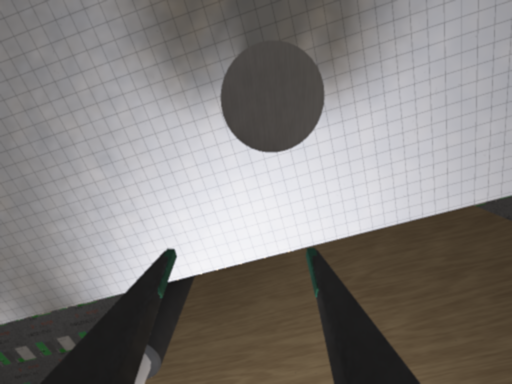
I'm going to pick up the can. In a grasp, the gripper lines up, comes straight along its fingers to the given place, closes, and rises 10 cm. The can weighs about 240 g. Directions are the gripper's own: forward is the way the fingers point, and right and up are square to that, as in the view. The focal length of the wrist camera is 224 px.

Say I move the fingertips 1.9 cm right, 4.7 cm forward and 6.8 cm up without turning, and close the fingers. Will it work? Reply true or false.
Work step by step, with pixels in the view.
Open fingertips: (206, 122) and (335, 121)
Their height above the table: 10.7 cm
Way in: clear.
The fingers overlap it by 2.8 cm from their tips.
Width at the pads: 4.9 cm
Once gripped, the pads press on it about 20° from head-on.
Weight: about 240 g
Center of mass: (266, 105)
The pads can hold that.
Answer: true
